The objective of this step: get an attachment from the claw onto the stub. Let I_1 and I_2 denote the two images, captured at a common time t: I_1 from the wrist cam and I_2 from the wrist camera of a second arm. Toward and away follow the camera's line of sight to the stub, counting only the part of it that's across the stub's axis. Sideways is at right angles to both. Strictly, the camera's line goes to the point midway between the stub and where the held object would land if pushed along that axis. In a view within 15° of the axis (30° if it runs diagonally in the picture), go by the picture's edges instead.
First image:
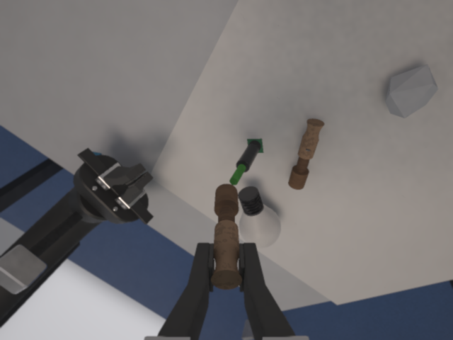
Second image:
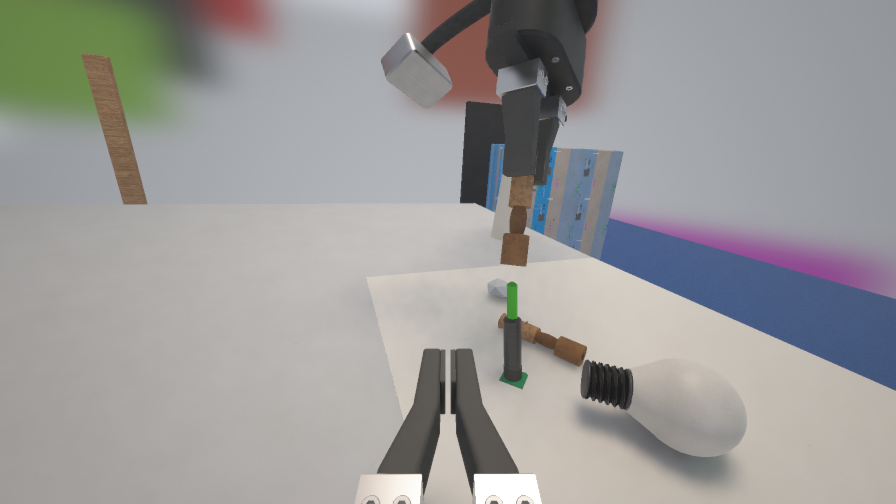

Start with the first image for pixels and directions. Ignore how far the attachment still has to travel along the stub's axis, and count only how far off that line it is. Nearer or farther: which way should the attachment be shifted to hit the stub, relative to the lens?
Nearer

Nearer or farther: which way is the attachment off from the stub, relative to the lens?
Farther

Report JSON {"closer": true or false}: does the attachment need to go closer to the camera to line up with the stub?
{"closer": true}

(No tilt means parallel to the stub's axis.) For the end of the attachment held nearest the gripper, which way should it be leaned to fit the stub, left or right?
left

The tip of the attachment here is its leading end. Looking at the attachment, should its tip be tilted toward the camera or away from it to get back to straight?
toward

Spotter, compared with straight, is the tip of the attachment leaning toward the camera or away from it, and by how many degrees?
Away from the camera, 10°

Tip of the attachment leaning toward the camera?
No
